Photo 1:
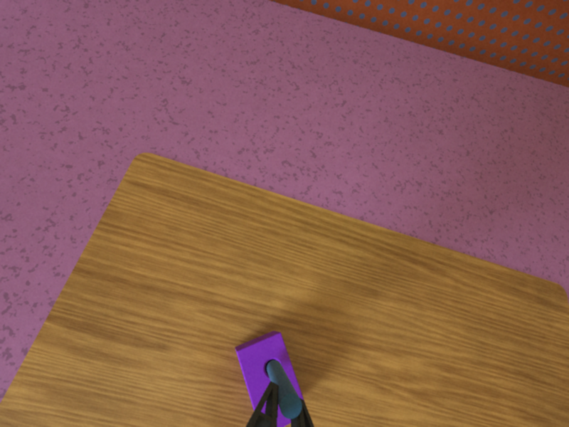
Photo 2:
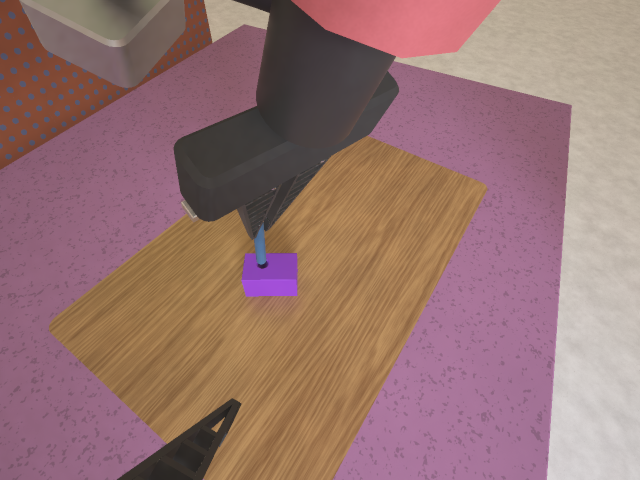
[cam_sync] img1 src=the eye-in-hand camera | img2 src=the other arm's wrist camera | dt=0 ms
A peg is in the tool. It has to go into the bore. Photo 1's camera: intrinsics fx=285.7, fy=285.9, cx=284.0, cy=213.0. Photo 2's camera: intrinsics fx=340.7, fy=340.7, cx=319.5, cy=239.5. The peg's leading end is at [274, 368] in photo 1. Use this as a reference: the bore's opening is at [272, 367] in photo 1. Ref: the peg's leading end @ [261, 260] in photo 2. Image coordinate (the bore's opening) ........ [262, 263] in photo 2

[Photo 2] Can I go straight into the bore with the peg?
Not yet. Swing the peg's rear end 2° to the left and 5° further from the camera, pivoting on its tip. Move the peg 0.6 mm to the right. Then slide it straight in.
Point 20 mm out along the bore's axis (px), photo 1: [278, 373]
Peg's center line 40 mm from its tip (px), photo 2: [259, 236]
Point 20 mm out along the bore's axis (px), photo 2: [260, 251]
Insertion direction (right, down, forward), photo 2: [-0.03, 0.62, 0.79]
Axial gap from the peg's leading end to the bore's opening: 5.5 mm
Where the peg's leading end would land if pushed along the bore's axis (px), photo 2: [262, 263]
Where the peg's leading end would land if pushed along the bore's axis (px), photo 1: [272, 366]

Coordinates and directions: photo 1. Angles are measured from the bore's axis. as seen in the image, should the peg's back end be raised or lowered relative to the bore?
it should be raised.

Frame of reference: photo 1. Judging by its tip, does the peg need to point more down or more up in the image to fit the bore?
down
